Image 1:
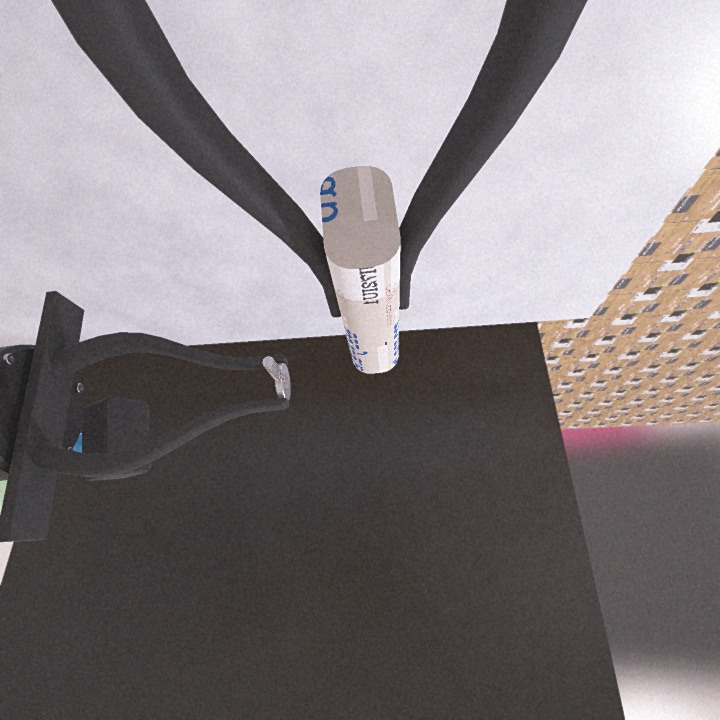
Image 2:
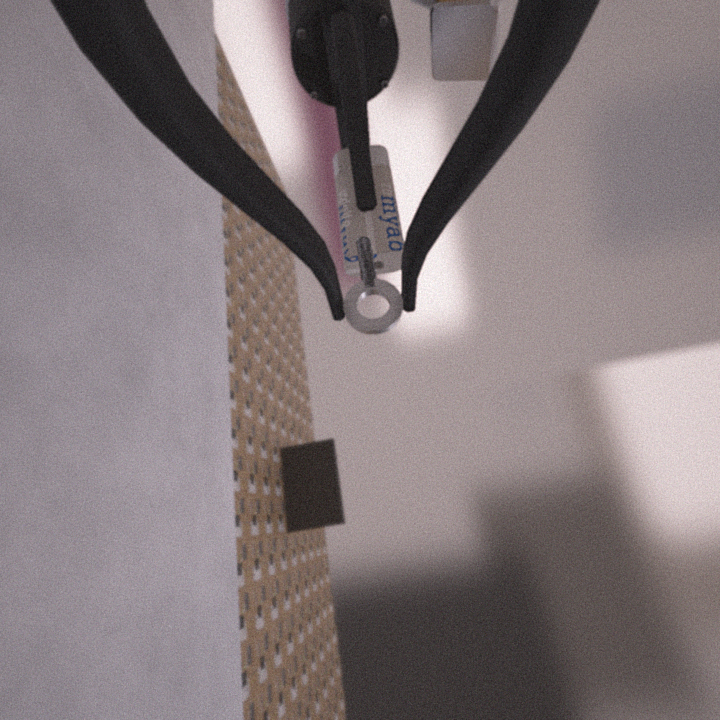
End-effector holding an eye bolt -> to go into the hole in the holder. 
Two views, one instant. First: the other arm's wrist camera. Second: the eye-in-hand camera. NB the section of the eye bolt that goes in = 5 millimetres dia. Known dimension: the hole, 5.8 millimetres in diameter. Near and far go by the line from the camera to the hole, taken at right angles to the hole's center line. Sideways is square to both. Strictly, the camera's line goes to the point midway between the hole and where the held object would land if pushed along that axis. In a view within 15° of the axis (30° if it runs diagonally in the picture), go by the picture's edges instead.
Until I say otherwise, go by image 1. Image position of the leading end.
(268, 361)
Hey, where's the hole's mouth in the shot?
(375, 339)
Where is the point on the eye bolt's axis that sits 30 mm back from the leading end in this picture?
(285, 385)
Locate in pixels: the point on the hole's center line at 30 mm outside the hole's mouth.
(378, 368)
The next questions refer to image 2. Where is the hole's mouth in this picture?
(378, 265)
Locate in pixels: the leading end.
(363, 240)
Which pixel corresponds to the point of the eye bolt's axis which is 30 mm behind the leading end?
(375, 321)
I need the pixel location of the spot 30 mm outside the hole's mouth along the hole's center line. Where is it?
(386, 325)
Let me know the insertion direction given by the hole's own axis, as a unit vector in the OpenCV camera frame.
[-0.10, -0.92, 0.39]
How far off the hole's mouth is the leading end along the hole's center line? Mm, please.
21 mm
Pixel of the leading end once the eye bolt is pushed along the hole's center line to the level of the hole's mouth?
(356, 191)
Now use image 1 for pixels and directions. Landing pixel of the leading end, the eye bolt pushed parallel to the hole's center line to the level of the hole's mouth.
(251, 340)
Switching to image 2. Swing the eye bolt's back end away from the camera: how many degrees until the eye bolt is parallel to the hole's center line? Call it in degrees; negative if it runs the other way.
0.0
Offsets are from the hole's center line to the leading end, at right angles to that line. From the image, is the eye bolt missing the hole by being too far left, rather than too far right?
Yes
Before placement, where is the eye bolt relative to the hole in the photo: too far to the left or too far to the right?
It's too far to the left.
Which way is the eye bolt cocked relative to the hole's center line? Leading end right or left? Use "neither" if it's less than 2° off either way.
neither
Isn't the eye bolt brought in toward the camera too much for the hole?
Yes
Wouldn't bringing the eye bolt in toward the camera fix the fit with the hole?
No
